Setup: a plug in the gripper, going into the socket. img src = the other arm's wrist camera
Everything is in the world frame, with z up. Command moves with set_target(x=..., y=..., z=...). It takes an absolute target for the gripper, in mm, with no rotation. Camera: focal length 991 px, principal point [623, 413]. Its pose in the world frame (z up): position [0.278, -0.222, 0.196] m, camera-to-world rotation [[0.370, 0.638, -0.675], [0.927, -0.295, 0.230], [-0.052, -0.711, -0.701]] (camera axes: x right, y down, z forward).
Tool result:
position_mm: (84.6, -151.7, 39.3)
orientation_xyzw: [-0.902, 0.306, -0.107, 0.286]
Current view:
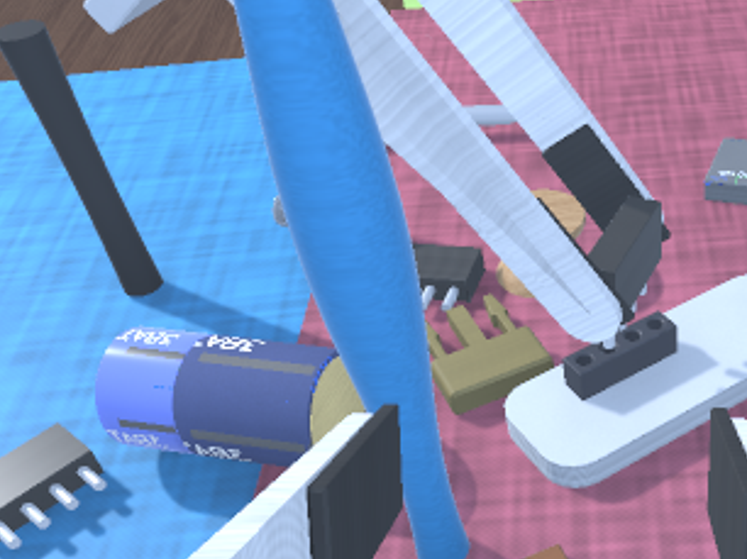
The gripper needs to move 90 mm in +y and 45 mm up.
set_target(x=84.6, y=-61.7, z=84.3)

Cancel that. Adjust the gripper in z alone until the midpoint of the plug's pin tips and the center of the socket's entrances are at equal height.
set_target(x=84.6, y=-151.7, z=29.2)
